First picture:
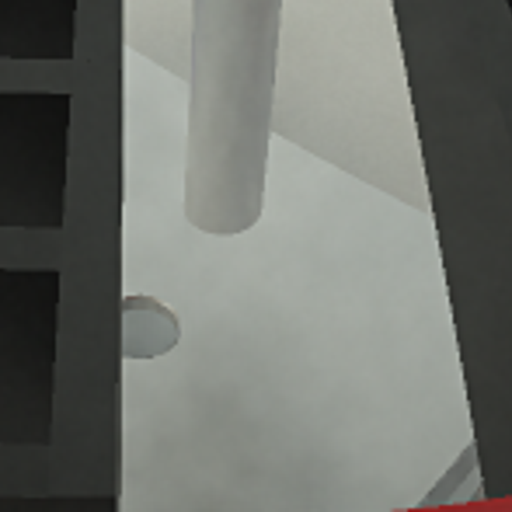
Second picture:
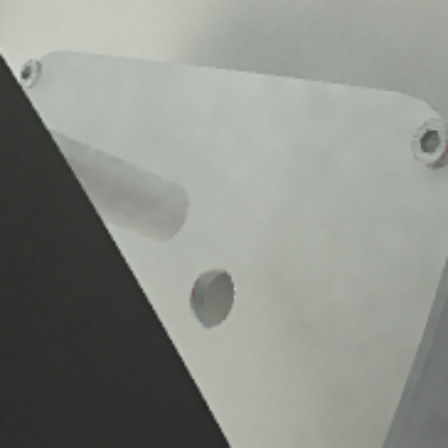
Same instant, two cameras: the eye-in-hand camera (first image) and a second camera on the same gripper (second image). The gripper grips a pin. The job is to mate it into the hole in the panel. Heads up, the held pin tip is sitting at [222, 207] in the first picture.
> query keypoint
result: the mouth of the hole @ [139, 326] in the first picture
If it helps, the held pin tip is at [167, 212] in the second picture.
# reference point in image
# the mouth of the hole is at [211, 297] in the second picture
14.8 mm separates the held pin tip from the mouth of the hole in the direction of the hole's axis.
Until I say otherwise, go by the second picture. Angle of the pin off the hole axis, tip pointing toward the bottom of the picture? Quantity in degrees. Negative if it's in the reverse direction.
5
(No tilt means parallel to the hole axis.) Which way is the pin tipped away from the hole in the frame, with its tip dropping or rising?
dropping
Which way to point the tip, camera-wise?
Away from the camera.
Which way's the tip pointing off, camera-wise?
Toward the camera.
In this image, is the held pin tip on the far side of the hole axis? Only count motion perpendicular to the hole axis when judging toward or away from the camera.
no
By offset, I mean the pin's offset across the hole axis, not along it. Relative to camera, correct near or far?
Far
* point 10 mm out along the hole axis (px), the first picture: [139, 276]
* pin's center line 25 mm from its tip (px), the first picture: [236, 25]
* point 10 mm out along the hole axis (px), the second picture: [160, 285]
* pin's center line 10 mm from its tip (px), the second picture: [108, 188]
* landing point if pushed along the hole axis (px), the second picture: [244, 235]
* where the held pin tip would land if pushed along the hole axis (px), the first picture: [217, 285]
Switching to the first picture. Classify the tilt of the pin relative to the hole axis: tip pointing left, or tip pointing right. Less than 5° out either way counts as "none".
none
